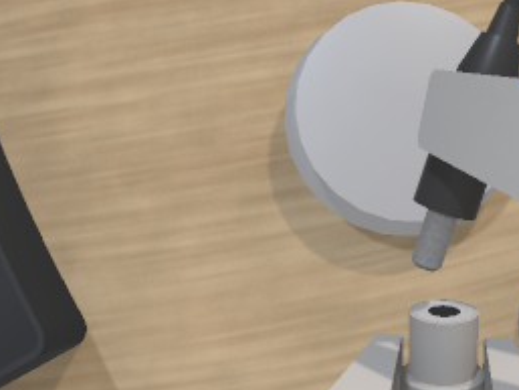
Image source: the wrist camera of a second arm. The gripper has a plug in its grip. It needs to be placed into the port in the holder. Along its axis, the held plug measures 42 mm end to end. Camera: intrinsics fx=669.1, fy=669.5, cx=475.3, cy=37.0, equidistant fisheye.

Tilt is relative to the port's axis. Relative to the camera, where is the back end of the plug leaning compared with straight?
Away from the camera
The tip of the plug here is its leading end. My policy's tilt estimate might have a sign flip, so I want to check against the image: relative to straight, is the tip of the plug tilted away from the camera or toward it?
The tip is tilted toward the camera.
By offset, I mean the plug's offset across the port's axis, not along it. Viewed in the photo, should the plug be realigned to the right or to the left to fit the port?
Right
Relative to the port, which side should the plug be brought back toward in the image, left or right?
Right
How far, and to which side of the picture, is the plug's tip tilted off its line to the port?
17° to the left
